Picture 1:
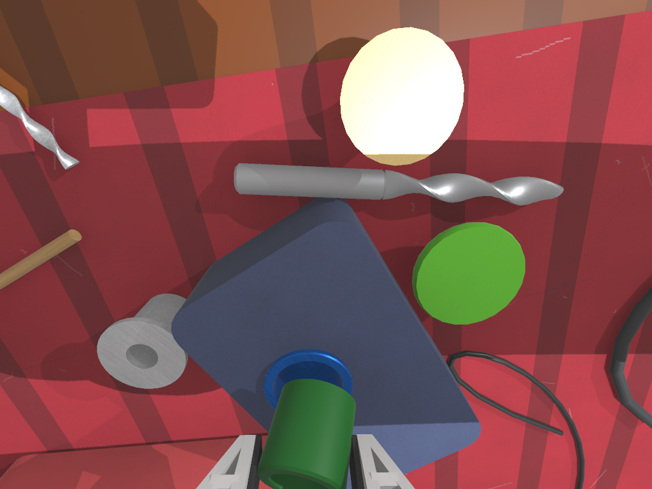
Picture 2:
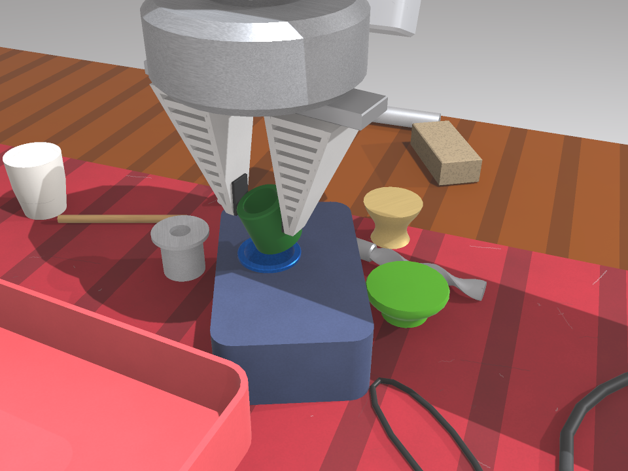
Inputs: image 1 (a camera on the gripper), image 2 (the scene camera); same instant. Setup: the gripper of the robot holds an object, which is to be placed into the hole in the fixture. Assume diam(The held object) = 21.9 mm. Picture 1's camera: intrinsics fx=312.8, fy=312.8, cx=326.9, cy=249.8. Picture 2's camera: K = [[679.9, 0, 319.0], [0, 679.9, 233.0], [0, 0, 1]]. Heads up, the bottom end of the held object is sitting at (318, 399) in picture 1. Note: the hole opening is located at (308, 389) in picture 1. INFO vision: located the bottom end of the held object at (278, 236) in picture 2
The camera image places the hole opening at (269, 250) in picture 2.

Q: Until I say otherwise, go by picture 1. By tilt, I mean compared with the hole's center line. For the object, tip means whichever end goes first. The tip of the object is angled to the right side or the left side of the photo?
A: It is angled to the right side.

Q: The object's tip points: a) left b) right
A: b

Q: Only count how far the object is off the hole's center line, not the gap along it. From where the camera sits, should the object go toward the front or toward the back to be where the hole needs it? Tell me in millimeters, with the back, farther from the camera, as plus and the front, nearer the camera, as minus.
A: +3.1 mm

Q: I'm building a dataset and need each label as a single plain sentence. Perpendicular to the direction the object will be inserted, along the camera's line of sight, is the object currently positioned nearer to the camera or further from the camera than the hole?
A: It is positioned nearer to the camera.

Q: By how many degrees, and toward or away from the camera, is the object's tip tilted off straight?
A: 17 degrees, toward the camera.

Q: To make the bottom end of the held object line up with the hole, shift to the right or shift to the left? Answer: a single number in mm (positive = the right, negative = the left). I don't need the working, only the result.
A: -3.0

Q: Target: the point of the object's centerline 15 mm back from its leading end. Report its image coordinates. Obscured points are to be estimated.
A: (306, 457)

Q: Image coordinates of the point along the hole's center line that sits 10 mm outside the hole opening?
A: (308, 416)

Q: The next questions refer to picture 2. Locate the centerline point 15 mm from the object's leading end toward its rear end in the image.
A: (265, 211)

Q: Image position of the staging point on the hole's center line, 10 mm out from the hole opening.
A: (268, 231)

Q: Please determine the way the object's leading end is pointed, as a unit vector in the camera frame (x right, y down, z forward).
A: [0.32, 0.70, 0.64]

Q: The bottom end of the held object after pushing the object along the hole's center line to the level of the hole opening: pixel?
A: (278, 249)

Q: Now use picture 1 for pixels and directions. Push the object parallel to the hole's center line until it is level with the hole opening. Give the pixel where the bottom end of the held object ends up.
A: (318, 381)

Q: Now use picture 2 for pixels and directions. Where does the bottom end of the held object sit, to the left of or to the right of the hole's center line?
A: Right

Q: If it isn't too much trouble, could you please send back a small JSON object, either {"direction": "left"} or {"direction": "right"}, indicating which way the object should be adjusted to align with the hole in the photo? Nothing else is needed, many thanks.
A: {"direction": "left"}

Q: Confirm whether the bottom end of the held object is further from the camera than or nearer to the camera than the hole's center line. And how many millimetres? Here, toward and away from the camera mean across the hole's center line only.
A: 1.0 mm further

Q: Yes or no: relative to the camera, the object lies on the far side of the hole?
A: Yes
